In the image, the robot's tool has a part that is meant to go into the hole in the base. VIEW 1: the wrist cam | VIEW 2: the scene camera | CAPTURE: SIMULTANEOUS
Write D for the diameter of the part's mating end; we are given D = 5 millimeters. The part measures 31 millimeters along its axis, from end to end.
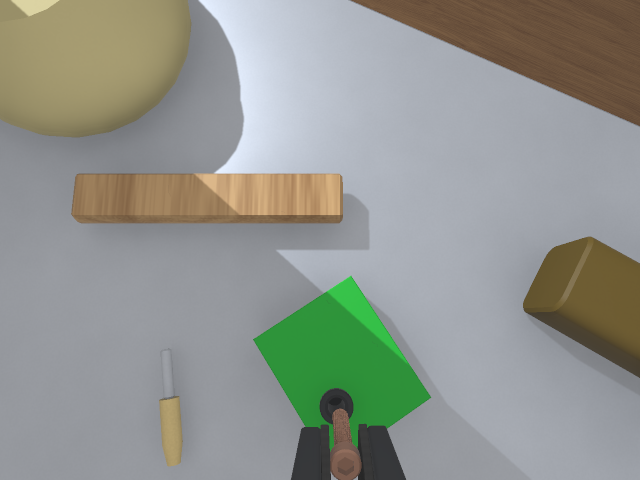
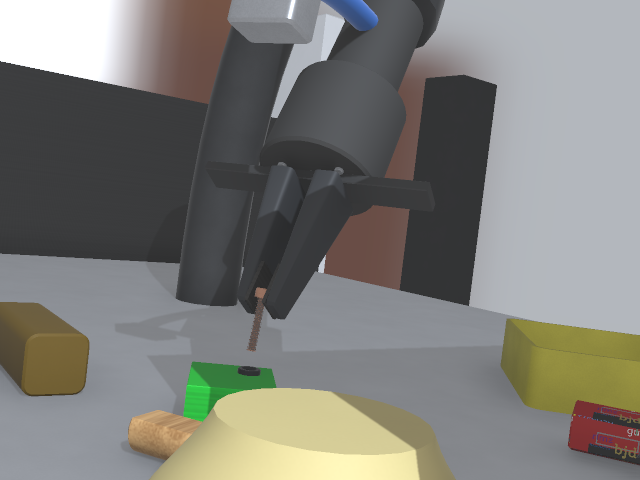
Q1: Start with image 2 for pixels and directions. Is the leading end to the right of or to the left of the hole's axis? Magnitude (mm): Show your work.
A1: Leading end at [251, 350], hole at [249, 368]
Gap along the axis ≈ 8.5 mm
Pushed straight in, it lands at [249, 367]
Its miss has a component of 0.3 px to the left
Scale that way ≈ 2.04 px/mm
Offset = 0.3 / 2.04 = 0.1 mm
So: 0.1 mm left

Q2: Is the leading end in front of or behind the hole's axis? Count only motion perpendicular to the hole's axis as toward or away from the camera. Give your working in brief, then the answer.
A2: Leading end at [251, 350], hole at [249, 368]
Gap along the axis ≈ 8.5 mm
Pushed straight in, it lands at [249, 367]
Its miss has a component of 0.6 px away from the viewer
Scale that way ≈ 0.44 px/mm
Offset = 0.6 / 0.44 = 1.4 mm
So: behind

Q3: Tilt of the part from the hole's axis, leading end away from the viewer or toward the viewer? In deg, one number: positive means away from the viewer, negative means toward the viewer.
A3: -8

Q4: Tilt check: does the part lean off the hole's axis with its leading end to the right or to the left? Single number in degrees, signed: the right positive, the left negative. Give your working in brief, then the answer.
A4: Leading end at [251, 350]
30 mm back along its center line: [263, 291]
If it were straight, that would be at [258, 290]
The difference has a component of 5.4 px to the right
At about 2.03 px/mm, that's 5.4 / 2.03 = 2.7 mm
Its rear end leans asin(2.7 / 30) = 5° that way, so its leading end points to the left
So: -5
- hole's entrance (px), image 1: [336, 407]
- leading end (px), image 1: [340, 416]
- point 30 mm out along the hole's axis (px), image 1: [341, 429]
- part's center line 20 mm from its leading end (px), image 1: [343, 445]
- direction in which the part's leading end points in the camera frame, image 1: [0.00, 0.03, 1.00]
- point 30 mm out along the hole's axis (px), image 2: [256, 308]
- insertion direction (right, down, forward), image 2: [-0.12, 0.99, 0.04]
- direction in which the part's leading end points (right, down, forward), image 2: [-0.20, 0.97, -0.11]
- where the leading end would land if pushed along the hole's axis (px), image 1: [339, 410]

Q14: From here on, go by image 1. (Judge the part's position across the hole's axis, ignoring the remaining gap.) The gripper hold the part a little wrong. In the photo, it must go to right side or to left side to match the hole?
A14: Left side

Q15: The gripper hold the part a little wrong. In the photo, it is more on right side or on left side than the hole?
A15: Right side

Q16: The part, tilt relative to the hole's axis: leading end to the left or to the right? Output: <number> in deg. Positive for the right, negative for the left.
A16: 0
